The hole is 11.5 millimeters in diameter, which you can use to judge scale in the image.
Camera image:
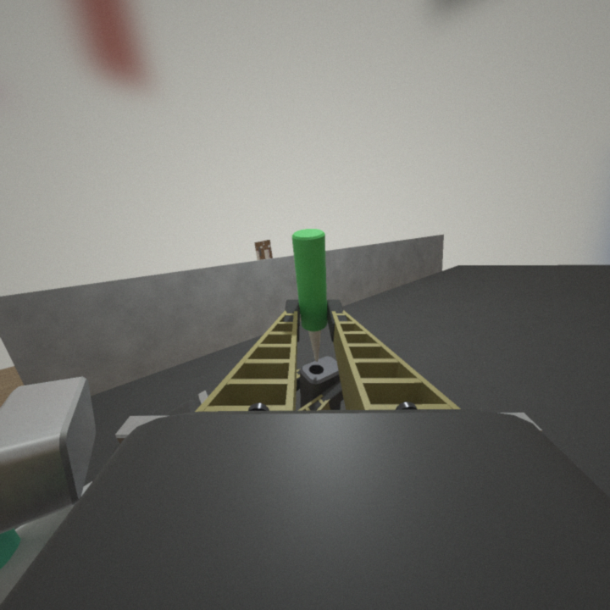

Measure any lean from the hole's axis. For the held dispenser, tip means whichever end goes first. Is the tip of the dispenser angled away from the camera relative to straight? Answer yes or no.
yes
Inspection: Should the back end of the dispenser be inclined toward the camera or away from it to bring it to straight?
The back end should be inclined 10.2° away from the camera.
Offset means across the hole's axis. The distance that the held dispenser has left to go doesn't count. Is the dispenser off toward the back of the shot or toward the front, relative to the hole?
Toward the front
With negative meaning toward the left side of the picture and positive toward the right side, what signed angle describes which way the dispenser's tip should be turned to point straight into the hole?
-3.9°
